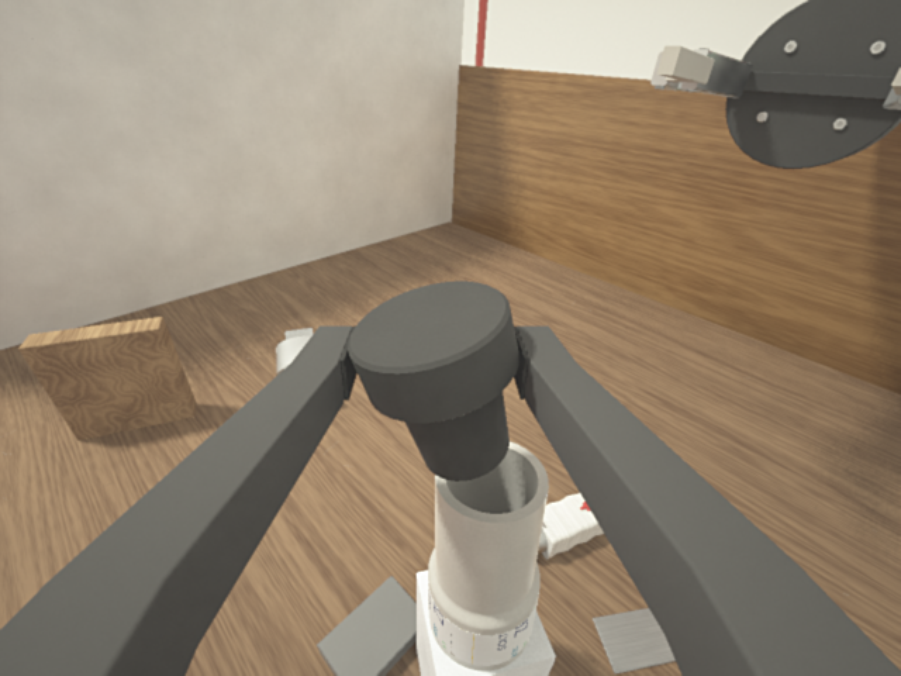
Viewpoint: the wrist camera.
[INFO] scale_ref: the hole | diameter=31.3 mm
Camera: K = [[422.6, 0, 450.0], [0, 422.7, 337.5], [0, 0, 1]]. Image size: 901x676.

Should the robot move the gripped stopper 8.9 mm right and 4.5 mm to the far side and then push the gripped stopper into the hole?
No. Swing the gripped stopper's tail end 14 degrees right and 6 degrees to the far side, pivoting on its tip. Then make that move, and push it straight in.
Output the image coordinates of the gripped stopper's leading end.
(465, 444)
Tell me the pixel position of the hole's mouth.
(491, 475)
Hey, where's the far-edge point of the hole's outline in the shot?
(492, 444)
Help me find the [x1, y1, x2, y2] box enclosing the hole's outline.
[445, 444, 538, 513]
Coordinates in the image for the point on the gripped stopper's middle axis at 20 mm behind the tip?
(450, 396)
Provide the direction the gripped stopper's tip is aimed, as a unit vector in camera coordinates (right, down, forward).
[0.23, 0.83, 0.51]
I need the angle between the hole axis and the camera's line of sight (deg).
45 degrees
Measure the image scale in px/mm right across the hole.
3.0
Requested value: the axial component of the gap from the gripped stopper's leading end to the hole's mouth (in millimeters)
16.5 mm
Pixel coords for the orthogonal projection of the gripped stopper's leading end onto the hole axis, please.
(494, 437)
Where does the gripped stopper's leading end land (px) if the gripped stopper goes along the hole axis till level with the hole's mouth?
(464, 483)
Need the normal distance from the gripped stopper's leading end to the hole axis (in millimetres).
10.0 mm
